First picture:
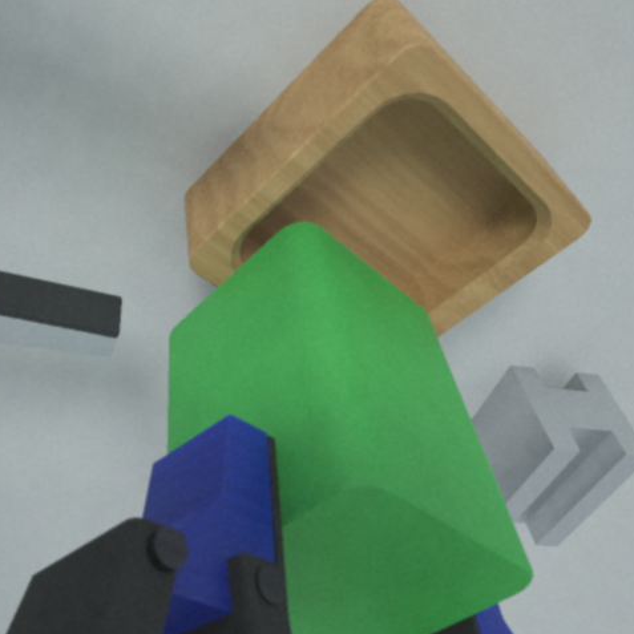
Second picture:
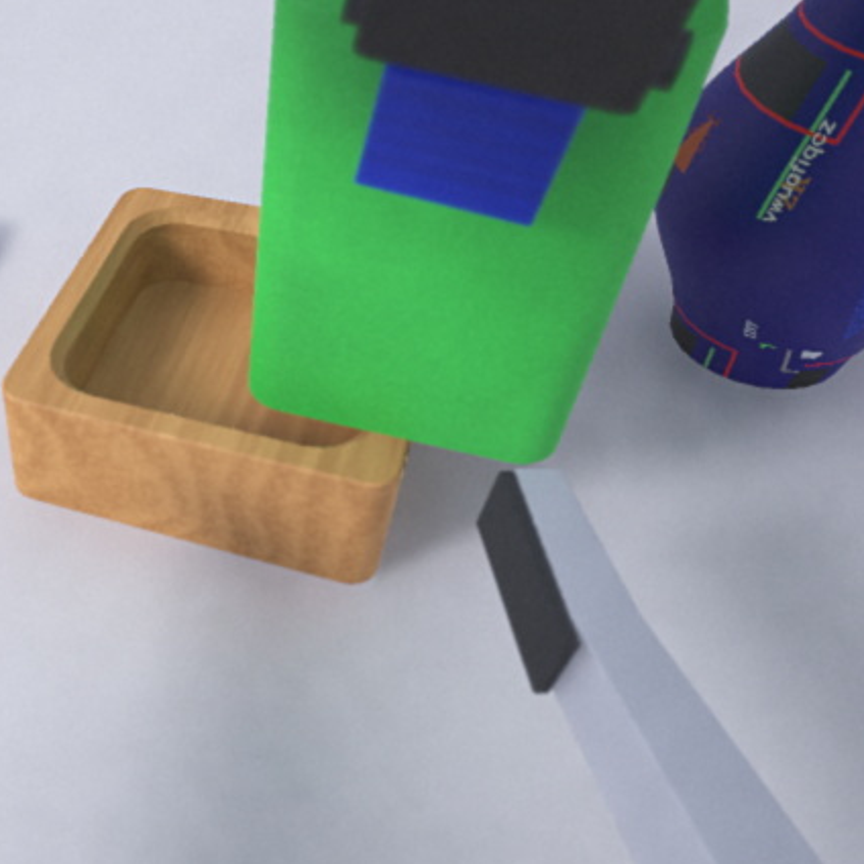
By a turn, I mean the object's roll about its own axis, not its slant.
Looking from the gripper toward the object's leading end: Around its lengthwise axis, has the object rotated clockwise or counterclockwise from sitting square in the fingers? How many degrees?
0°
